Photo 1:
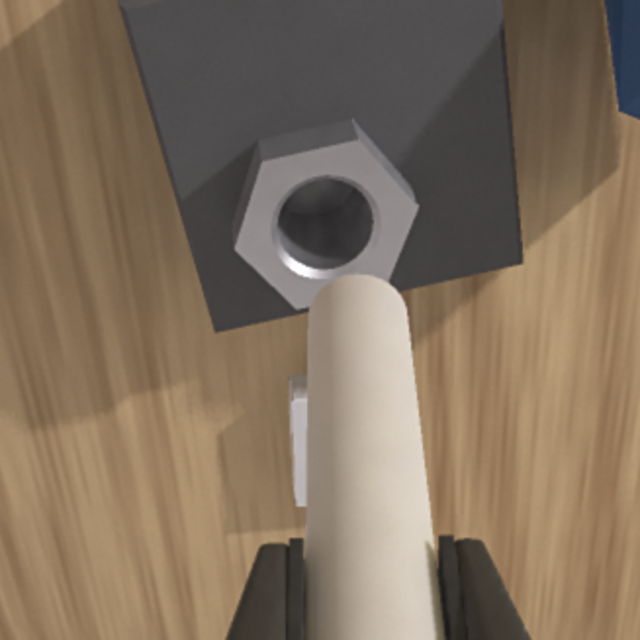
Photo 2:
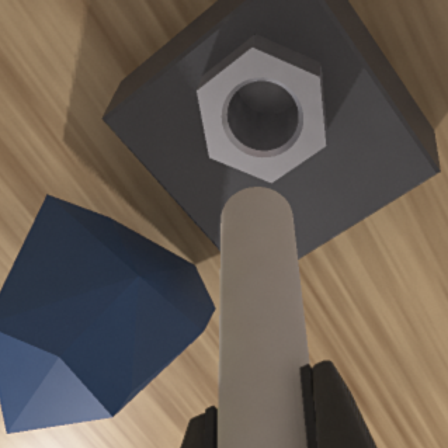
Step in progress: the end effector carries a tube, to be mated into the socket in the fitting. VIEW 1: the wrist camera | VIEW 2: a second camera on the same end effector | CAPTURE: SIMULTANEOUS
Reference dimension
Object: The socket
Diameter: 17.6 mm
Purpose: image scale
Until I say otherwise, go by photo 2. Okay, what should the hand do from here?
Tilt the tube's back end 6 degrees left and 2 degrees away from the camera, pivoting on its tip. Shift the tube 2.9 mm left and 4.3 mm toward the camera. Then guide it straight in.

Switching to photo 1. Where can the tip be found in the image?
(357, 320)

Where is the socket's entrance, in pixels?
(326, 228)

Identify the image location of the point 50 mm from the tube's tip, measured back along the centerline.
(368, 522)

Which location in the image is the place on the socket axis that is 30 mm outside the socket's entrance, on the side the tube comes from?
(346, 314)

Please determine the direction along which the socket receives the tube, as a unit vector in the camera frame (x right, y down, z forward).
[-0.13, -0.68, 0.73]

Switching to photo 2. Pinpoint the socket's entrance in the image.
(262, 118)

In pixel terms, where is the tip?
(257, 220)

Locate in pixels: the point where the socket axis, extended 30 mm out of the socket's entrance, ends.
(251, 176)

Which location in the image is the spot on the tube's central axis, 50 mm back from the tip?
(264, 363)

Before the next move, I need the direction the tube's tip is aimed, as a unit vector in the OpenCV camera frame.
[-0.02, -0.66, 0.75]

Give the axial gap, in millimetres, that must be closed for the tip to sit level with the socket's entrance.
40.7 mm

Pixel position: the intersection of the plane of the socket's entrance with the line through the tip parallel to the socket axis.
(270, 137)

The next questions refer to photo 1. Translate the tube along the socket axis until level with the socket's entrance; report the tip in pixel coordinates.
(327, 201)

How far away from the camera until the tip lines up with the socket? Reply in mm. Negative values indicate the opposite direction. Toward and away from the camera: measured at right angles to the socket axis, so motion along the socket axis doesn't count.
5.0
